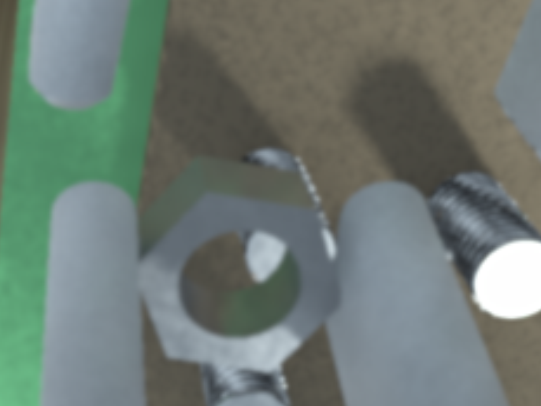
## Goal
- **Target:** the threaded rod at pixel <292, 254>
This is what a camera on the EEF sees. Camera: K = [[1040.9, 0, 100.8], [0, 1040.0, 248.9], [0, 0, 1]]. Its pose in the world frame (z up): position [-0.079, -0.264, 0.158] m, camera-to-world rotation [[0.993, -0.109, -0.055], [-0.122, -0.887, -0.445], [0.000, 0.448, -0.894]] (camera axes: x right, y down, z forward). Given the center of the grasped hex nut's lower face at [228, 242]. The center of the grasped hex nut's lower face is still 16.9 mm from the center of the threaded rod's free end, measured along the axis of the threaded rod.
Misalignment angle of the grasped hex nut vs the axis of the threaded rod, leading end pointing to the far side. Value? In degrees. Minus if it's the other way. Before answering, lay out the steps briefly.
If it were straight, the grasped hex nut would be seen about 27° from end-on
It's seen about 27° from end-on
Its rear end leans 27 - 27 = 0°
=> 0
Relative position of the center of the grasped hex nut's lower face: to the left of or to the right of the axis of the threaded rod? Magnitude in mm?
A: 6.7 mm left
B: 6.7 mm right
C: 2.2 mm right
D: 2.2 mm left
A
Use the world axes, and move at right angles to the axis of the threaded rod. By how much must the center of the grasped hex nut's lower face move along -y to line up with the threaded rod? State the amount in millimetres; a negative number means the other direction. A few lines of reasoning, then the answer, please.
Move right ≈ 6.7 mm, along [0.98, 0.21, 0.00]
Move to the far side ≈ 13.1 mm, along [0.21, -0.98, 0.00]
y: 6.7 × 0.21 + 13.1 × -0.98 = -11.4 mm
=> 11.4
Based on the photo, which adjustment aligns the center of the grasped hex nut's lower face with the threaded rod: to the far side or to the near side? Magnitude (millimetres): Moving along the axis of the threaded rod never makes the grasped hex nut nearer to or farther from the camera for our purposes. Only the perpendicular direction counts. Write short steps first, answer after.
Leading end at [228, 242], threaded rod at [292, 254]
Gap along the axis ≈ 16.9 mm
Pushed straight on, it lands at [213, 182]
Its miss has a component of 92.0 px to the near side
Scale that way ≈ 7.04 px/mm
Offset = 92.0 / 7.04 = 13.1 mm
=> 13.1 mm to the far side
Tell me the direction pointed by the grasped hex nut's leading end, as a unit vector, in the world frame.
[0.00, 0.00, -1.00]
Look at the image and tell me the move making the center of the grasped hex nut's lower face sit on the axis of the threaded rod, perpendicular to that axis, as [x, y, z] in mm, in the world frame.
[9.3, -11.4, 0.0]
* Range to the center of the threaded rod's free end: 13.7 cm
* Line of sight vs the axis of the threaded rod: 29°
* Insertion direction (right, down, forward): [0.00, -0.45, 0.89]
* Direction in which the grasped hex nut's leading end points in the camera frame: [0.00, -0.45, 0.89]
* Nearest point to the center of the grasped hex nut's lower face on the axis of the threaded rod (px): [316, 321]
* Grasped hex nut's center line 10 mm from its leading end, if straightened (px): [239, 285]
